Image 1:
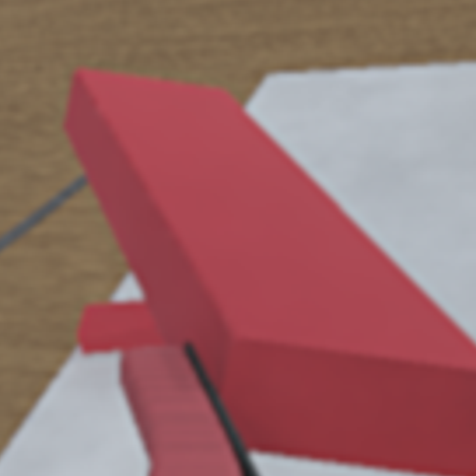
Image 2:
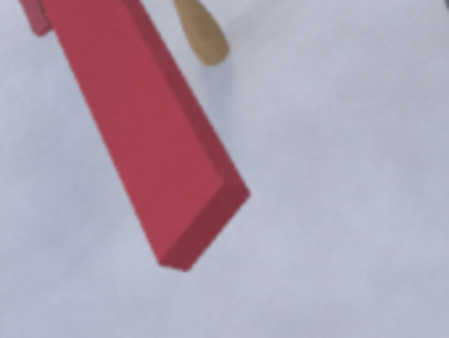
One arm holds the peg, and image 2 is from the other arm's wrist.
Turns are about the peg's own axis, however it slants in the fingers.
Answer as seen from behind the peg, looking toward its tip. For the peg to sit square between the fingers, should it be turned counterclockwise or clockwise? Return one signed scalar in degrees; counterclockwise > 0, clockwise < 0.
+8
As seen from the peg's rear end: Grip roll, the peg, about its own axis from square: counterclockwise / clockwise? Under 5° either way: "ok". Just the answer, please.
Clockwise
